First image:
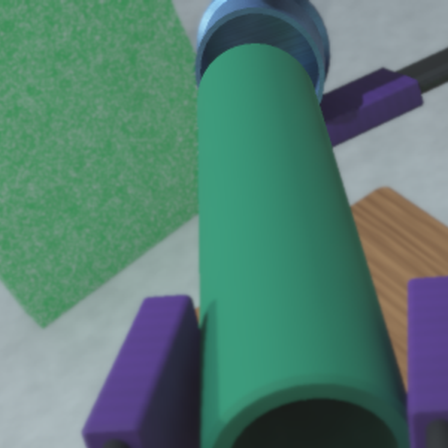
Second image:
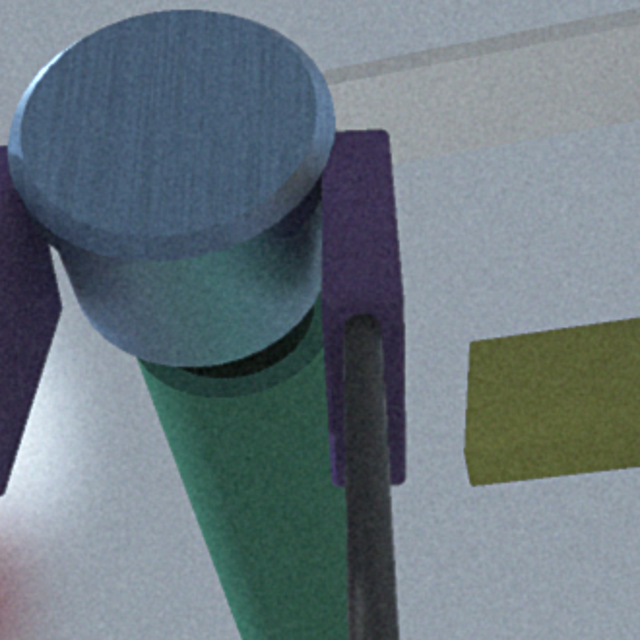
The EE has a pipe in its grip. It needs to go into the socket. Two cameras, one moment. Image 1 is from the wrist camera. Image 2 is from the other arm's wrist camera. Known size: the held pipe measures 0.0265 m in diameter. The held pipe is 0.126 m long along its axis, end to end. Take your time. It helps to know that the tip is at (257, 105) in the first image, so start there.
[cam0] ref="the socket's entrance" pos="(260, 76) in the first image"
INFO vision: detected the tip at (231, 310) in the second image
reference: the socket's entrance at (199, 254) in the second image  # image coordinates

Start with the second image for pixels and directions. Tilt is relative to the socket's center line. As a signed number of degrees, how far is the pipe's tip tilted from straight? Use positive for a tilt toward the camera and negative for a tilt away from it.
-6°
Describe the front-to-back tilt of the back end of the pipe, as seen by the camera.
Leaning toward the camera
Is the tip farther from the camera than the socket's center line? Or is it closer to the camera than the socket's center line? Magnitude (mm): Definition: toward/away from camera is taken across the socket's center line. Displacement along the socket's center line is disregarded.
farther, 0.3 mm
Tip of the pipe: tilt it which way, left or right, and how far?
2° to the right
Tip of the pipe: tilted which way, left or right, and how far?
2° to the left
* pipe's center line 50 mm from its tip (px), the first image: (272, 199)
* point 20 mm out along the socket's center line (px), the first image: (255, 104)
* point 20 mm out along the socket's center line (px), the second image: (220, 343)
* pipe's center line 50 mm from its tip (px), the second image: (281, 503)
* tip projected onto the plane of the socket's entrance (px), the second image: (219, 248)
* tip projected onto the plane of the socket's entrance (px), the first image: (260, 86)
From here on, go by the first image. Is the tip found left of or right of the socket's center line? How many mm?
right, 0.5 mm
